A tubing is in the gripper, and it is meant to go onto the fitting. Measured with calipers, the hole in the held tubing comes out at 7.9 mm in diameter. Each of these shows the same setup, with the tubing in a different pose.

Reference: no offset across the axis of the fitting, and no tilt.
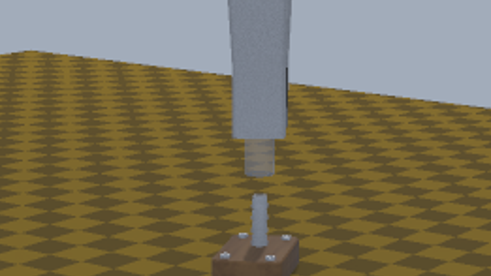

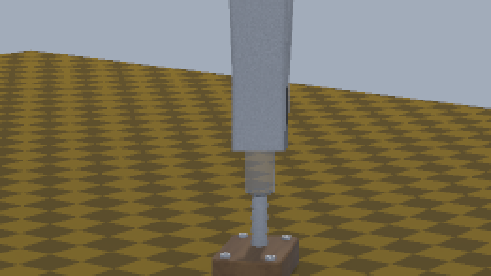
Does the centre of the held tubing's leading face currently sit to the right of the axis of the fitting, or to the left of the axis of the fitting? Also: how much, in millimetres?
0.0 mm
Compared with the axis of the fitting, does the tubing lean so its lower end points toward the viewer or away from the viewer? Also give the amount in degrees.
0°
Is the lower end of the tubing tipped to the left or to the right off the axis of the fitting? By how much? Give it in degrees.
0°
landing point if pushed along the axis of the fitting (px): x=259, y=195

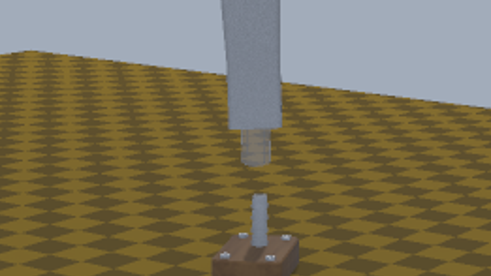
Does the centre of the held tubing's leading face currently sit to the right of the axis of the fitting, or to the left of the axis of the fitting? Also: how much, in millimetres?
left, 1.7 mm
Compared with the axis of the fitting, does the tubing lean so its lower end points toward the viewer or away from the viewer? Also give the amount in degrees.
away, 10°
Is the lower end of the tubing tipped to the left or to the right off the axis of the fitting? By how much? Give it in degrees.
right, 1°
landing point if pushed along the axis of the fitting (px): x=255, y=195

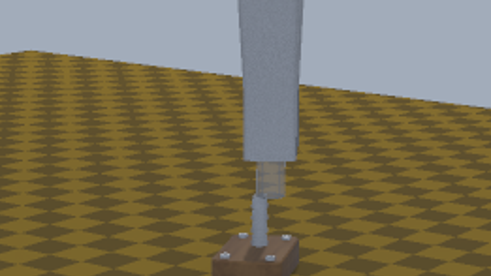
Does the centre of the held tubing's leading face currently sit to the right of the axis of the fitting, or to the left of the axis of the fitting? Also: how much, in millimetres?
right, 4.7 mm
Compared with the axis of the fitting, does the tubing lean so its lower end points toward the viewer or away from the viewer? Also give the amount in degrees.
0°
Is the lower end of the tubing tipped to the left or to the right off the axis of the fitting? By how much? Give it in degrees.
0°
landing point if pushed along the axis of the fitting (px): x=270, y=197

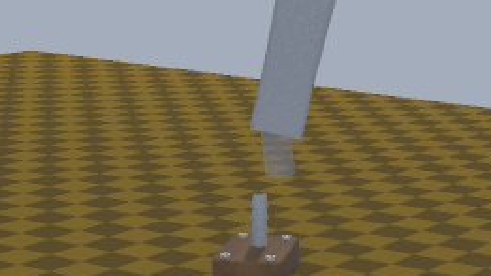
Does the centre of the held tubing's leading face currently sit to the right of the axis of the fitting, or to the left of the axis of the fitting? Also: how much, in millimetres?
right, 9.0 mm
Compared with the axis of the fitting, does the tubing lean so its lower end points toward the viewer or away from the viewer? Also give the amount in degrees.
away, 9°
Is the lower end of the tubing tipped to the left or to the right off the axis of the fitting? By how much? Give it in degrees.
right, 6°
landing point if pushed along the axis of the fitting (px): x=280, y=195
